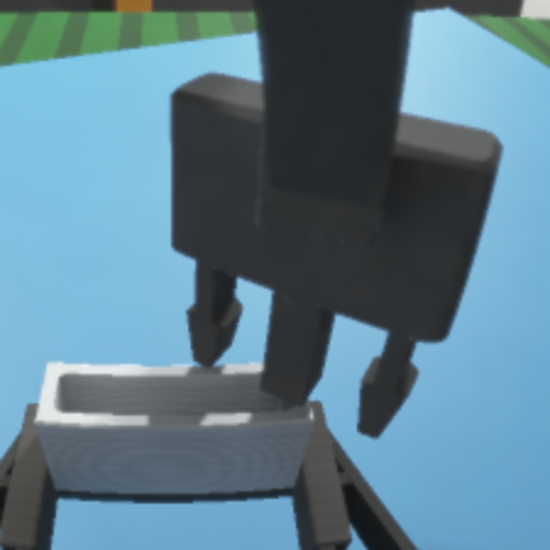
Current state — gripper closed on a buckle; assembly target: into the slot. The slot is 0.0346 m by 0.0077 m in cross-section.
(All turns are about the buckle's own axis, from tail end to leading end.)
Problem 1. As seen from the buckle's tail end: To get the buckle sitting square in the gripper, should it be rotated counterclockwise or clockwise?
Counterclockwise
